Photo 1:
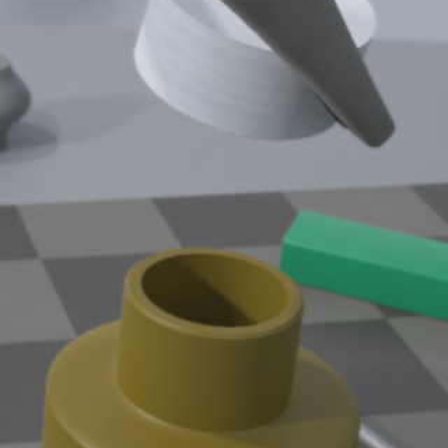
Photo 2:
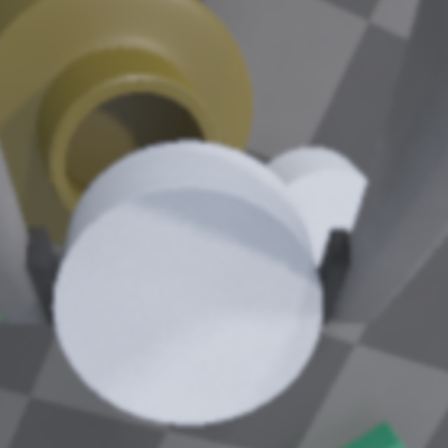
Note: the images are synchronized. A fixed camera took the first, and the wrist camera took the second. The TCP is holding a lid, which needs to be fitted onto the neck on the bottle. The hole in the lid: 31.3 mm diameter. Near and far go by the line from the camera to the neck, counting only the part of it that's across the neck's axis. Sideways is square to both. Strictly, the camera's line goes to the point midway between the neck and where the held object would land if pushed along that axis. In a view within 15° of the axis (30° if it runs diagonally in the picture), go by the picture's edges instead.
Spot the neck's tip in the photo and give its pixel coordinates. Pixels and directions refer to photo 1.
[214, 288]
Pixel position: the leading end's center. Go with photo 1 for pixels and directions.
[238, 77]
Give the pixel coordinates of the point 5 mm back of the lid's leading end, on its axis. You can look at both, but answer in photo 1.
[247, 51]
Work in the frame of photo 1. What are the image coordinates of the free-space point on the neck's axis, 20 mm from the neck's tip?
[226, 184]
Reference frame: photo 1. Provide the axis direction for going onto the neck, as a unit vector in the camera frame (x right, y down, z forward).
[-0.03, 0.91, 0.40]
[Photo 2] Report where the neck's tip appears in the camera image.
[136, 161]
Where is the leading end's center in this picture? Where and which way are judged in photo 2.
[188, 257]
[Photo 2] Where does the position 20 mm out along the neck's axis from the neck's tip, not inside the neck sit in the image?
[162, 206]
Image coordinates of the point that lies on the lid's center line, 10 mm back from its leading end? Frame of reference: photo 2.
[188, 291]
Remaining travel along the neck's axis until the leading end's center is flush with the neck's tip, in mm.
39.8 mm
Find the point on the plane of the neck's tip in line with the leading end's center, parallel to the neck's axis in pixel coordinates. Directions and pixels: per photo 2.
[132, 156]
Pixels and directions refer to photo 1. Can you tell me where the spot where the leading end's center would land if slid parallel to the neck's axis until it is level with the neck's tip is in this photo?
[212, 292]
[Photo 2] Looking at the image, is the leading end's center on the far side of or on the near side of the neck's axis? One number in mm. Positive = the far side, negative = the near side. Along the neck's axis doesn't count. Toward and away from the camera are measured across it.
-1.2
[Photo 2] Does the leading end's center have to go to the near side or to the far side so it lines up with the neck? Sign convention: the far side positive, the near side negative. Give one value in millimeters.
+1.2
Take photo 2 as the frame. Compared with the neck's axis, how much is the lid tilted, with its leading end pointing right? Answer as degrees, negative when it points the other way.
+13
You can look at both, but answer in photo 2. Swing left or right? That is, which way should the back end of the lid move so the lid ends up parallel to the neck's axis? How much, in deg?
right, 13°
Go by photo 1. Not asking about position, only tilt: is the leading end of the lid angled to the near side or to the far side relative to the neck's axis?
far side
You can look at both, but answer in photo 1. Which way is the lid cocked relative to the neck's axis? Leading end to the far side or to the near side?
far side
